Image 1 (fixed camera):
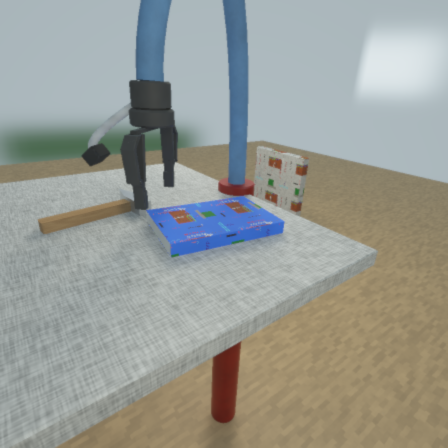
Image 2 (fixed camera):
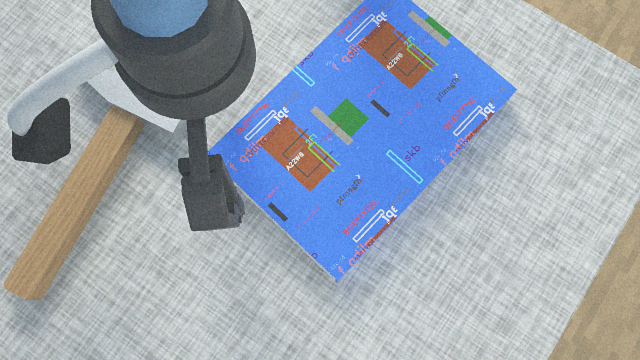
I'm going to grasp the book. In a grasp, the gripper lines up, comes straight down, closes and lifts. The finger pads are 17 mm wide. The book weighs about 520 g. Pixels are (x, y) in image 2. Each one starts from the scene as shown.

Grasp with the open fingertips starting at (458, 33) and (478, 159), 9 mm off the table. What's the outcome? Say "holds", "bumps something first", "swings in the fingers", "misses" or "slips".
slips

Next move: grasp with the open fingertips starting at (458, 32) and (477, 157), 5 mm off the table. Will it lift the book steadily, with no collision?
No.
